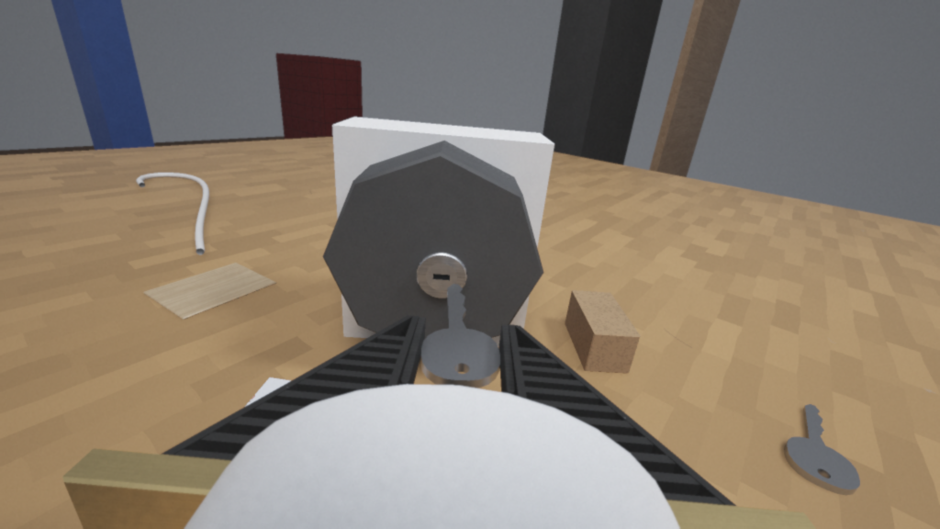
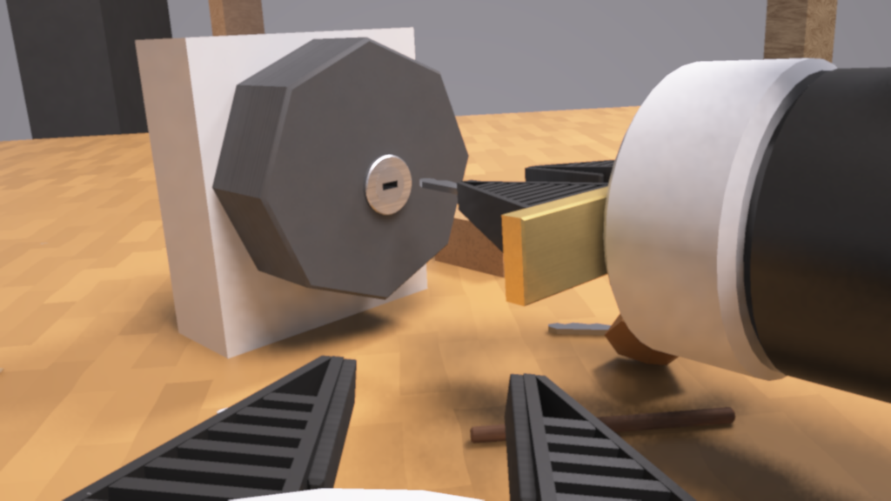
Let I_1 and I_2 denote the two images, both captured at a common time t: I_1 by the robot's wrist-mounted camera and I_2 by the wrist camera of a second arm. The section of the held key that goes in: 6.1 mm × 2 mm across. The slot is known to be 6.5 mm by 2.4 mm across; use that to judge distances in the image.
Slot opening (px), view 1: (441, 277)
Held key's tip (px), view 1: (455, 286)
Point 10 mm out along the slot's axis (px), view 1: (440, 289)
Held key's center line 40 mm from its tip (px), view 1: (460, 359)
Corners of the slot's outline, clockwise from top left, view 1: (433, 273), (450, 274), (449, 280), (432, 279)
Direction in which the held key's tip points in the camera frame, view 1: [-0.07, -0.46, 0.89]
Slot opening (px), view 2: (390, 185)
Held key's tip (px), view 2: (421, 181)
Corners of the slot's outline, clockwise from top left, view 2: (382, 183), (397, 180), (397, 187), (382, 190)
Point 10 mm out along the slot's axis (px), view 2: (410, 188)
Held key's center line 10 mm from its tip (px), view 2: (444, 186)
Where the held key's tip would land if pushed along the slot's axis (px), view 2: (402, 178)
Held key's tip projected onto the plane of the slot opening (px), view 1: (456, 275)
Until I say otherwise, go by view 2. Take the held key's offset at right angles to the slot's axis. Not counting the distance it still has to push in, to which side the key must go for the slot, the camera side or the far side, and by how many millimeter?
To the camera side, 5 mm.
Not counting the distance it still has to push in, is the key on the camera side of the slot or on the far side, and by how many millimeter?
On the far side, 5 mm.
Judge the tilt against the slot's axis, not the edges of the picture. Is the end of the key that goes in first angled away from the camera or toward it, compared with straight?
toward
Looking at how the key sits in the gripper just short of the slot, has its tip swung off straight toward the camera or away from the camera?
Its tip has swung 4.1° toward the camera.
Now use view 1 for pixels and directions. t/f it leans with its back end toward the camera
false
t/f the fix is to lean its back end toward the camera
true
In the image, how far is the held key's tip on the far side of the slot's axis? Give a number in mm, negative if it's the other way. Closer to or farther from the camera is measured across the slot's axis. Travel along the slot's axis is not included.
-1
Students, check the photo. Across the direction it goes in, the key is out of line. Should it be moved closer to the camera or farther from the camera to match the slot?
Farther
